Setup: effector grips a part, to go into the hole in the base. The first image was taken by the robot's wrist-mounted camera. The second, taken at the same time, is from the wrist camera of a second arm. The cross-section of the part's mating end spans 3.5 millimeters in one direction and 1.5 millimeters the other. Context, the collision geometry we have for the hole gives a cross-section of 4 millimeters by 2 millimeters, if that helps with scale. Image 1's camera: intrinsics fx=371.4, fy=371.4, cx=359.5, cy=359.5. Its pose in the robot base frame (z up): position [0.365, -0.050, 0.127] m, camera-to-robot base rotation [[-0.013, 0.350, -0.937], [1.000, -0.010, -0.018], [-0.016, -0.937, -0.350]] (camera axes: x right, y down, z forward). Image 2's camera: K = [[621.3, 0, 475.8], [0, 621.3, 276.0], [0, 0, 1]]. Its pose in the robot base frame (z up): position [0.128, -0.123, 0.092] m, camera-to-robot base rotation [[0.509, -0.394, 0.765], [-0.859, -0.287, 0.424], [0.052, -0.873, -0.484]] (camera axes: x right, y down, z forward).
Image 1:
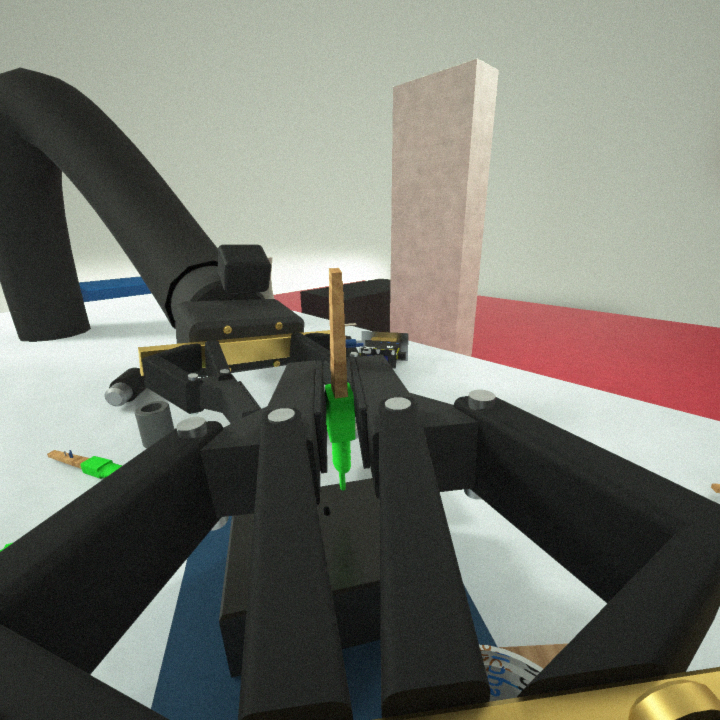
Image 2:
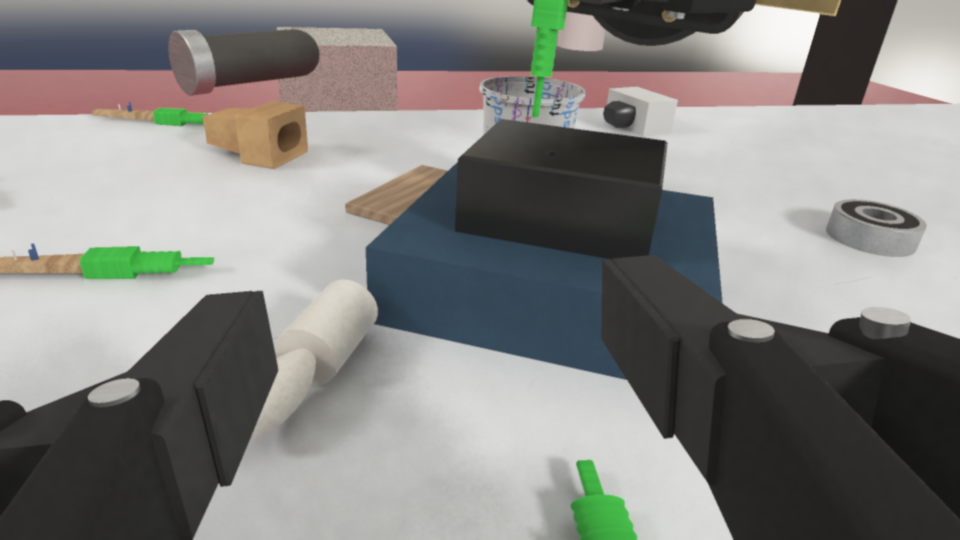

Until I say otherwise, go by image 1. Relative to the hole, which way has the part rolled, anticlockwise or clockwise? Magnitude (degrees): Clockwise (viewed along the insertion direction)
Hard to tell from this view: somewhere between 4 deg clockwise and 24 deg anticlockwise. I'd look again from closer, or from another side.
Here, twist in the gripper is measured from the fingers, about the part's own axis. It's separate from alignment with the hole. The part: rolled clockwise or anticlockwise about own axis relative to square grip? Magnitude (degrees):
Hard to tell from this view: probably between 14 deg clockwise and 14 deg anticlockwise. A closer look or another angle would help.
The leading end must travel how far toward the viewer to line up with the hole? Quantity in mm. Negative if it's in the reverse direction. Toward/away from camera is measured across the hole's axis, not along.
0
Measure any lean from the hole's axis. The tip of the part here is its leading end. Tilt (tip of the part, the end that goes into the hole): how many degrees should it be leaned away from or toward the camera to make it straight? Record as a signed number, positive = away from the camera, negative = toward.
-8°
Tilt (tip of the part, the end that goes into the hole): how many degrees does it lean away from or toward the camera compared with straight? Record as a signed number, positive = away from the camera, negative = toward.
8°
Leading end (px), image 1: [342, 486]
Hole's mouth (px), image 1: [326, 510]
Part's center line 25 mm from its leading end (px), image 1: [340, 419]
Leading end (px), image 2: [535, 116]
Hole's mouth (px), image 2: [551, 153]
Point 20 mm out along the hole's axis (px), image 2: [560, 73]
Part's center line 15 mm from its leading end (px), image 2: [543, 54]
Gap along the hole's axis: 9 mm
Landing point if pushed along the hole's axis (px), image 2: [532, 149]
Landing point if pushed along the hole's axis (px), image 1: [343, 508]
